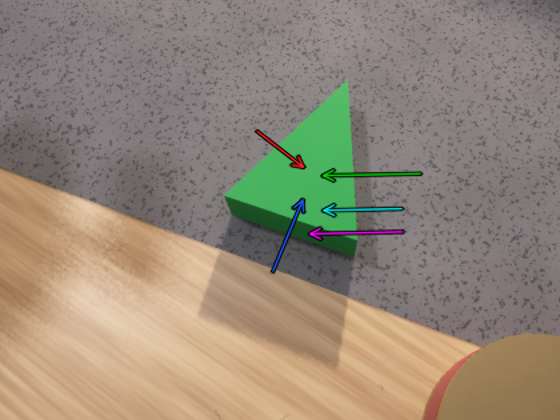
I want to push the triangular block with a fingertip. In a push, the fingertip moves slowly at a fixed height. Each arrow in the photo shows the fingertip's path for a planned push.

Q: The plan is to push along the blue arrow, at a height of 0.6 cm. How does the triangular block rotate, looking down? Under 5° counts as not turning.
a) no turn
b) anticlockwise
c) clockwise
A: a
